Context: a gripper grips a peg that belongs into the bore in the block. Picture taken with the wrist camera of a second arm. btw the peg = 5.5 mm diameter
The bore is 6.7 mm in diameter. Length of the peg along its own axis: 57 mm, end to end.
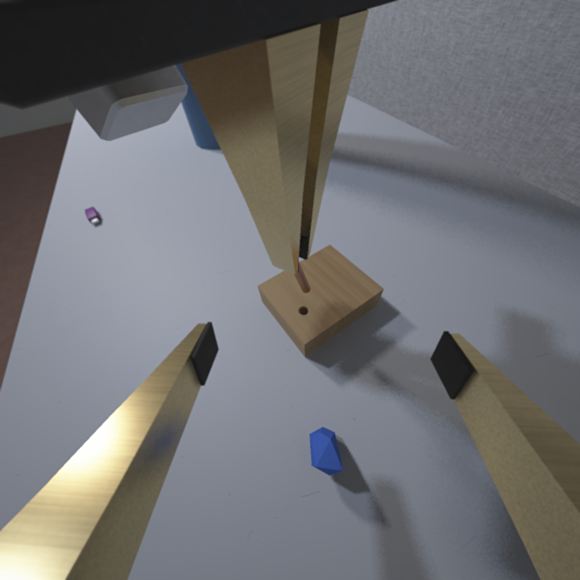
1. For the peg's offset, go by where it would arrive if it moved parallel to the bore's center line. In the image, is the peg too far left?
No

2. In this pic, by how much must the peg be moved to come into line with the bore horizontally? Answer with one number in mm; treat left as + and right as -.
+2.2 mm

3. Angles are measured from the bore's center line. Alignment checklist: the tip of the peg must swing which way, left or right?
left

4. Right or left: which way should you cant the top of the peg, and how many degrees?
Right, 12 degrees

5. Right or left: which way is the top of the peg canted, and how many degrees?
Left, 12 degrees

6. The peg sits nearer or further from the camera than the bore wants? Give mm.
Further, 3.4 mm.

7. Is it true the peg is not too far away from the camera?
No

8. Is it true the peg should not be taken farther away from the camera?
Yes

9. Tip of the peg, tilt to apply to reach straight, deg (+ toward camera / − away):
6°

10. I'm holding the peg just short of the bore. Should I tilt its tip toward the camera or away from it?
Toward the camera.

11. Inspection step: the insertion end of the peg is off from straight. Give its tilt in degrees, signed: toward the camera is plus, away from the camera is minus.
-6°
